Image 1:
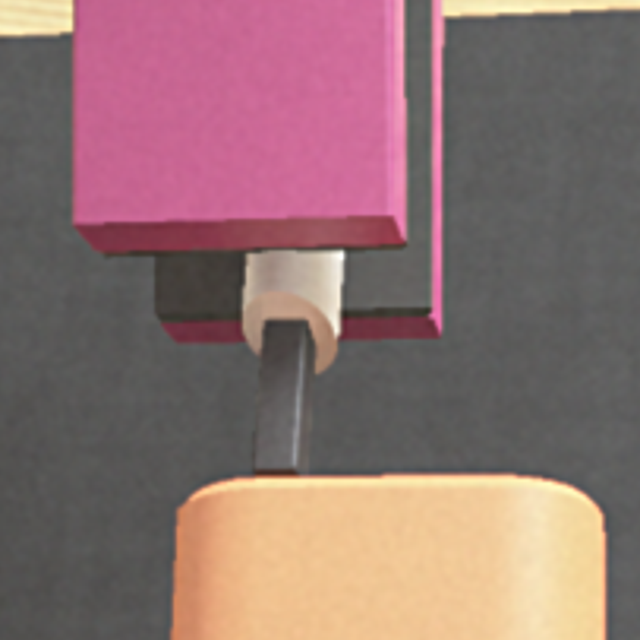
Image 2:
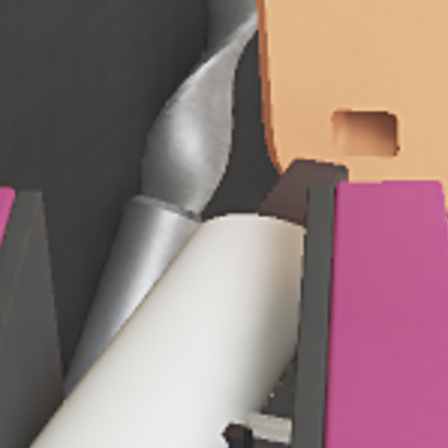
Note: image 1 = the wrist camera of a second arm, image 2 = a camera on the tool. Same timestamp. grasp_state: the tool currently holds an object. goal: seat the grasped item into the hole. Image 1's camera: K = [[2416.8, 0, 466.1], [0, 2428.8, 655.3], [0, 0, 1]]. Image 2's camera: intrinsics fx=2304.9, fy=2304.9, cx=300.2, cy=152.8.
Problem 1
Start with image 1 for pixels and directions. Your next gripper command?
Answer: Tilt the object's rear end 8 degrees toward the viewer, pivoting on its leading end. Roll it 2 degrees anticlockwise, as seen from its rear end. Move the object 1 mm to the right and 3 mm toward the viewer. Then push it straight in.
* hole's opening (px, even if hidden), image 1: (301, 522)
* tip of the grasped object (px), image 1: (279, 483)
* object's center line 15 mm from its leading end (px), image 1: (294, 275)
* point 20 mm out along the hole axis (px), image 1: (311, 218)
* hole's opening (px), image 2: (365, 133)
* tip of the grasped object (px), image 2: (321, 179)
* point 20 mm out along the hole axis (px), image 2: (312, 288)
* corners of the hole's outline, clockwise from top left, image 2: (330, 109), (398, 112), (399, 158), (333, 154)
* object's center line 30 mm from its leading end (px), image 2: (150, 426)
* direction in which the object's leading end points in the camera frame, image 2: [0.33, -0.46, 0.83]
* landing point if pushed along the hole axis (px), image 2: (330, 155)
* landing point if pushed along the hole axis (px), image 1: (277, 534)
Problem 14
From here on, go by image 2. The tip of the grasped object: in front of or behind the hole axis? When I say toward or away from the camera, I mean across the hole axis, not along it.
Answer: behind
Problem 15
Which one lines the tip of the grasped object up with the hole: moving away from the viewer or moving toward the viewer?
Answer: toward
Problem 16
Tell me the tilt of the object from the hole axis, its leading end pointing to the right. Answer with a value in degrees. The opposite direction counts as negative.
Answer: 8
